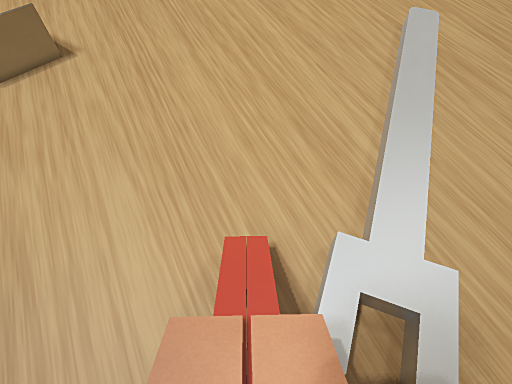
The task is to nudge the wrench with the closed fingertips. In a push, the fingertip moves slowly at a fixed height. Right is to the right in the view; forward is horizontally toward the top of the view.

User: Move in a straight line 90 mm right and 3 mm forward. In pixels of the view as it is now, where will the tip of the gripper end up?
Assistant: (436, 244)

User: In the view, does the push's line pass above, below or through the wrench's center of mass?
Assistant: Below it

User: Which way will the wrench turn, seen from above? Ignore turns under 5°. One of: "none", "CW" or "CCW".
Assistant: CCW

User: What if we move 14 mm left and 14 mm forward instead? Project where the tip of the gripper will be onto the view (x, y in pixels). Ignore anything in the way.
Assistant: (217, 221)

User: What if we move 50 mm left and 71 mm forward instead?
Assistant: (162, 134)
